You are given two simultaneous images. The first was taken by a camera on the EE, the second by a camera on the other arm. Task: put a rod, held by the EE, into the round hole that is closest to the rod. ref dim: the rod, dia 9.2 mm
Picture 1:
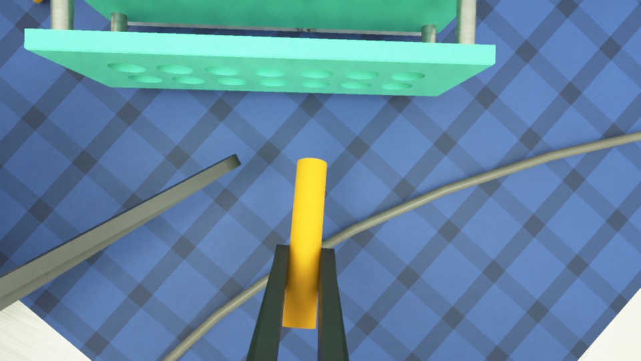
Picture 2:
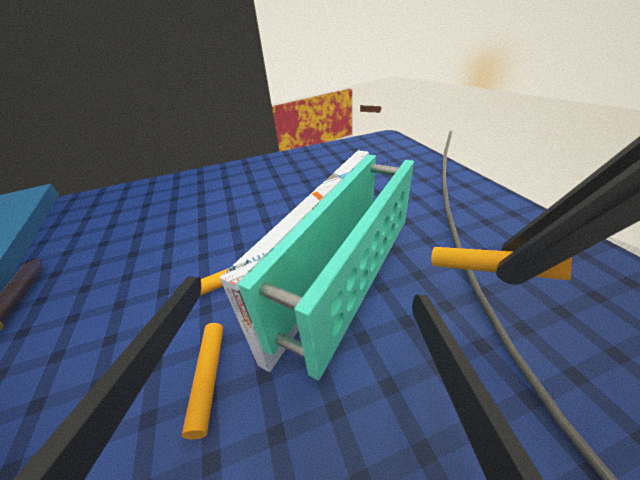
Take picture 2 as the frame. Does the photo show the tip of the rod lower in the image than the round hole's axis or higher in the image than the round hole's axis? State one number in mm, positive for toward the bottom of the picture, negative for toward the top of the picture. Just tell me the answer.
-1.7
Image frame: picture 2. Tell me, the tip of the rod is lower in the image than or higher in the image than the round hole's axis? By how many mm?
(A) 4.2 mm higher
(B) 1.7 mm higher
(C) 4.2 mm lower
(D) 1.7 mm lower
B
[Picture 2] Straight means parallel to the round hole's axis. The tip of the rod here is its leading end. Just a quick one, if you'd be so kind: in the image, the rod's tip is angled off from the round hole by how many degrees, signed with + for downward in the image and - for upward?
+10.8°
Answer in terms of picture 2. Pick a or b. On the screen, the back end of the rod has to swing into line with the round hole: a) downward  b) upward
a
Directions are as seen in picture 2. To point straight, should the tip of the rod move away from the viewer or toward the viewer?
toward
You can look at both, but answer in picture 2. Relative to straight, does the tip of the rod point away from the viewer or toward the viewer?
away
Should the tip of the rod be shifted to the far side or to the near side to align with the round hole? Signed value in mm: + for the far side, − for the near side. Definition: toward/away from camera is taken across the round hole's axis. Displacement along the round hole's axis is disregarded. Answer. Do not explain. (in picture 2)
2.0
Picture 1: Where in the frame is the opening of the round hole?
(314, 84)
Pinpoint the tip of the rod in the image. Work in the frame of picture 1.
(312, 163)
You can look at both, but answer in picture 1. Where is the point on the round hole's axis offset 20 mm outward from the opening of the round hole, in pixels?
(313, 147)
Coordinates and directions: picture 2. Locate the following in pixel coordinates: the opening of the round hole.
(383, 245)
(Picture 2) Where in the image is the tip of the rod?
(434, 256)
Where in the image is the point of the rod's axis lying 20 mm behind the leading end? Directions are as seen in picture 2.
(482, 260)
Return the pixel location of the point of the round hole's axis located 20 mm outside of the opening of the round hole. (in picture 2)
(422, 256)
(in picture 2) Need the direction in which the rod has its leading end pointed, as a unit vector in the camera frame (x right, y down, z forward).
[-0.77, -0.05, 0.64]
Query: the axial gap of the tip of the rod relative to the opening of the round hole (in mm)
25.2
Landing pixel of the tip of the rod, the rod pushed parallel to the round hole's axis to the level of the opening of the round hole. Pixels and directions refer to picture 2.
(383, 242)
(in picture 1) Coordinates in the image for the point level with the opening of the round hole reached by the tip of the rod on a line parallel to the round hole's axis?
(313, 82)
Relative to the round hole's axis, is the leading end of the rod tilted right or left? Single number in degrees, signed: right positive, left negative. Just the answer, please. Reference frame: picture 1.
3.4
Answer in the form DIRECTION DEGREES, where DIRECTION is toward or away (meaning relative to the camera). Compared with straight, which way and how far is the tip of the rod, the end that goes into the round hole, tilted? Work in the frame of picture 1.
away 18.0
